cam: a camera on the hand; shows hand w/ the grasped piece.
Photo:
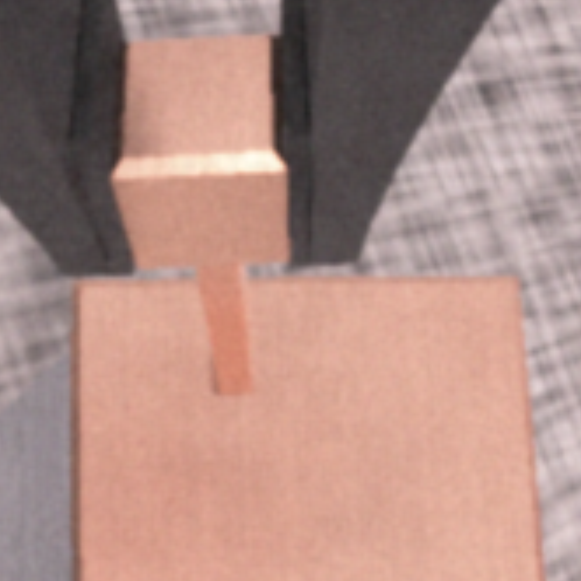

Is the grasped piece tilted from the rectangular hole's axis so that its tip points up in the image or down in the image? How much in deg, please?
6.5° down

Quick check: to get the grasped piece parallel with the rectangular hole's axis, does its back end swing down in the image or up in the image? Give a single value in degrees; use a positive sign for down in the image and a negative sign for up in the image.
6.5

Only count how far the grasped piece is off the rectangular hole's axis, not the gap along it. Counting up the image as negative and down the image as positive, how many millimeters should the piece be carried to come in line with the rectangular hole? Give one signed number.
-6.3 mm

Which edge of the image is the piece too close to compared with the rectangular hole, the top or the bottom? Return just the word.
bottom

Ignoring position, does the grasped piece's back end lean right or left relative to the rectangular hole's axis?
left

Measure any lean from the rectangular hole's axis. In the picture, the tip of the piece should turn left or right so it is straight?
left

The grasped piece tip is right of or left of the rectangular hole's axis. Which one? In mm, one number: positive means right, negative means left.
0.7
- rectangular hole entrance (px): (227, 361)
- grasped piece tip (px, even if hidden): (236, 359)
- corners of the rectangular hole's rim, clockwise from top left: (211, 329), (242, 329), (244, 393), (213, 394)
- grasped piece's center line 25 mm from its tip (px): (222, 268)
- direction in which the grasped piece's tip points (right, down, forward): [-0.04, 0.35, 0.94]
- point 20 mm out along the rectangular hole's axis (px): (230, 321)

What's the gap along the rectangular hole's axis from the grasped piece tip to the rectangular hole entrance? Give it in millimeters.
Unclear from nearly end-on: about 13 to 30 mm. A side view would settle it.
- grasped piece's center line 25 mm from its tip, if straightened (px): (243, 295)
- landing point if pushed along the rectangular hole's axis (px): (231, 403)
